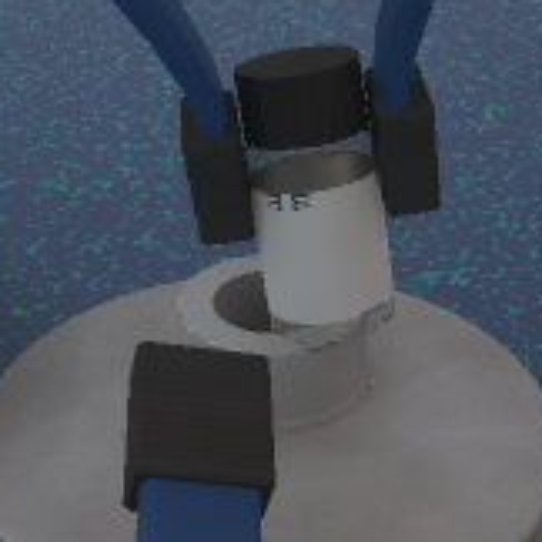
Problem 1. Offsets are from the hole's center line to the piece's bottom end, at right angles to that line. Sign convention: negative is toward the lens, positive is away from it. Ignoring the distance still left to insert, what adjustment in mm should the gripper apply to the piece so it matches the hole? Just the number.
21
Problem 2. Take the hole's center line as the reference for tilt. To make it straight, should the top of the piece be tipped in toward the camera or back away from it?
It should be tipped 8 degrees in toward the camera.
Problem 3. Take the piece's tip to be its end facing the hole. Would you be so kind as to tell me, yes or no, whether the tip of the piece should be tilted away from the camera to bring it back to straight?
Yes
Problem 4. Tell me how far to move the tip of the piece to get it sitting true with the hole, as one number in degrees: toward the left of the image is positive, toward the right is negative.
9°
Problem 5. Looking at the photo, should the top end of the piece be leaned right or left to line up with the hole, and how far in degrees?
Right, 9°
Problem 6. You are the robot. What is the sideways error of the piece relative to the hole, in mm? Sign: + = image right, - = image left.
+12 mm
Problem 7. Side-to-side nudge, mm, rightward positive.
-12 mm
